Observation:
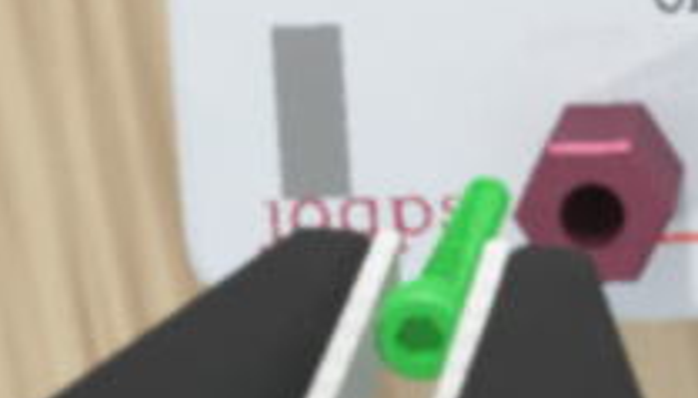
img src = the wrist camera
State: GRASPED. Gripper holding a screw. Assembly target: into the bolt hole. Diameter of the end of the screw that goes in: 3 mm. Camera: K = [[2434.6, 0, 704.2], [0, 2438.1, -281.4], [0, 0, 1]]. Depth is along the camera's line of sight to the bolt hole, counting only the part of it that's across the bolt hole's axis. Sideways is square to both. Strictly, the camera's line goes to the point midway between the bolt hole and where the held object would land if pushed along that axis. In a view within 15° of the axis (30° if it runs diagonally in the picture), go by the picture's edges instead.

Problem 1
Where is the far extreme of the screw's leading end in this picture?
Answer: (478, 219)
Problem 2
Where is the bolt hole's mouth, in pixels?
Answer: (592, 215)
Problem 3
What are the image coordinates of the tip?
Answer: (487, 197)
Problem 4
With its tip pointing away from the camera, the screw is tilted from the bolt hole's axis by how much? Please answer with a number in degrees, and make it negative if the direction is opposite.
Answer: 0.0
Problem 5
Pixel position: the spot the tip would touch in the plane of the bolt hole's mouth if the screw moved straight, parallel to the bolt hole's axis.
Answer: (504, 164)
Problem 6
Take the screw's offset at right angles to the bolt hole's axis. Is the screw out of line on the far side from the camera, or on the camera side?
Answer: On the camera side, 0.9 mm.
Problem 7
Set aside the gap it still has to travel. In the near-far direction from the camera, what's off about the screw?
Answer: It's too near the camera.
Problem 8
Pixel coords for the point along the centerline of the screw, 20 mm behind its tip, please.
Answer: (432, 312)
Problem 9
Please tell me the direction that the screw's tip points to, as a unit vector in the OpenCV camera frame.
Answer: [0.06, -0.10, 0.99]
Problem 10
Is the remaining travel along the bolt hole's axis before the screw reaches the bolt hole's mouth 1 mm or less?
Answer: no
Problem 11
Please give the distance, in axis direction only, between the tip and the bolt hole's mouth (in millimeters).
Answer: 7.1 mm
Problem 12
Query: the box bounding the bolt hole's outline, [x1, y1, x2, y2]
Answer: [558, 182, 626, 248]
